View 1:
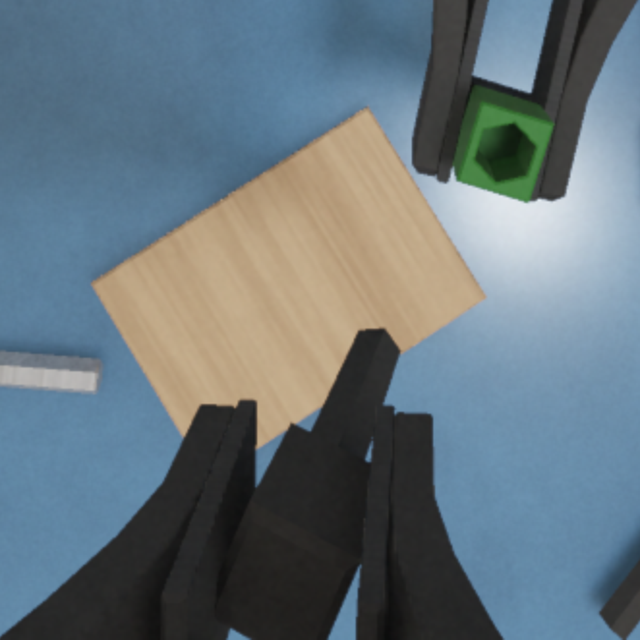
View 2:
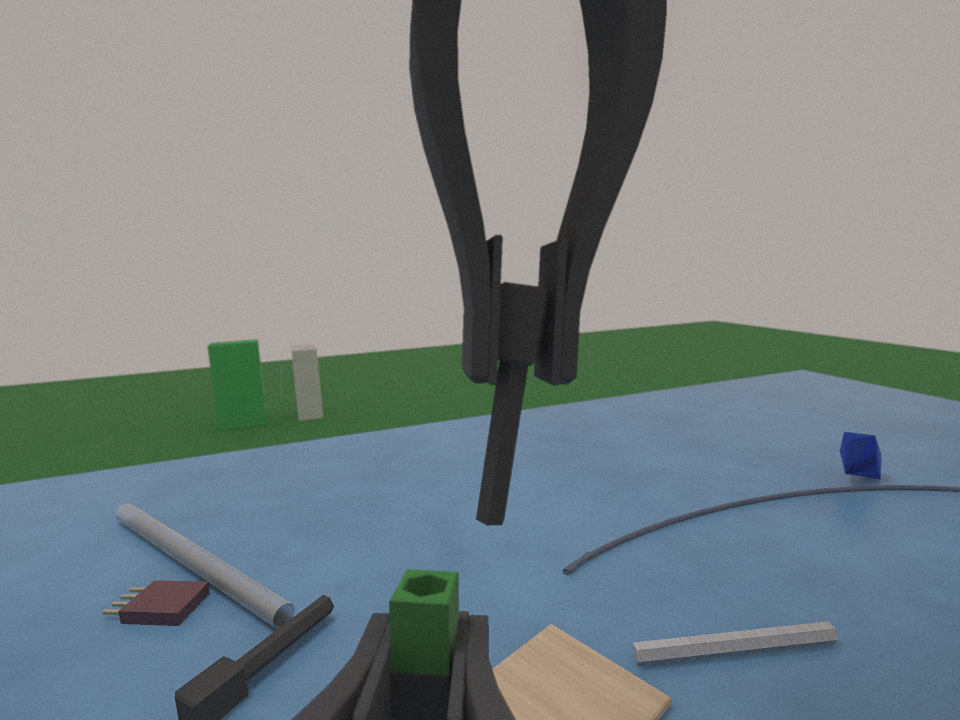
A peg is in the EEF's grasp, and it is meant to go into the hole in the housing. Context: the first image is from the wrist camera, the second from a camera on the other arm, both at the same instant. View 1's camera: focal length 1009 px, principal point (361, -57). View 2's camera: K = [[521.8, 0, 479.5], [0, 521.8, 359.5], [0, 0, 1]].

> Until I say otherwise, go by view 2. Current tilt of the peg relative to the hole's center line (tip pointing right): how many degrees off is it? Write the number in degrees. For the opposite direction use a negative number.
-8

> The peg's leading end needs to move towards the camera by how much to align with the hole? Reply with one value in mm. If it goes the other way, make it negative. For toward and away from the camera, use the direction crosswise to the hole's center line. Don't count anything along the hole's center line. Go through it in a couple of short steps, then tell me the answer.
View 2: tip at (490, 519), hole at (426, 584)
View 1: tip at (374, 352), hole at (505, 153)
Let g be the gap along the axis, d the offset away from view 2's camera, and s the offset to the right in view 2
s ≈ 14.5 mm
In view 2 it looks 14.9 mm out along the axis: 0.89 g + 0.45 d - 0.03 s = 14.9
In view 1 it looks 19.3 mm out along the axis: 0.26 g + 0.81 d - 0.52 s = 19.3
Solving: g = 0.6 mm, d = 33.0 mm
Answer: 33.0

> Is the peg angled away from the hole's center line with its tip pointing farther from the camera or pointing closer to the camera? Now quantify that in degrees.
farther, 4°
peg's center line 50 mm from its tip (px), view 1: (305, 526)
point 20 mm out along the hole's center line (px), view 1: (522, 191)
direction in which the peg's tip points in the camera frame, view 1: [0.15, 0.05, 0.99]
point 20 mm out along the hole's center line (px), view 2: (425, 485)
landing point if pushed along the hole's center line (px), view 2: (490, 522)
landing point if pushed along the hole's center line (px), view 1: (374, 350)

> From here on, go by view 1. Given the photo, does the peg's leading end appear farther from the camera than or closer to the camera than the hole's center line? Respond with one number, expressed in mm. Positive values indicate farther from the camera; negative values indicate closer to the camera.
27.5

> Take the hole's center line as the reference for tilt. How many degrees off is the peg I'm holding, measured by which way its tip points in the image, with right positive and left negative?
6°

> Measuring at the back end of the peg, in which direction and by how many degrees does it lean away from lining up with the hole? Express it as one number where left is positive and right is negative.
+6°
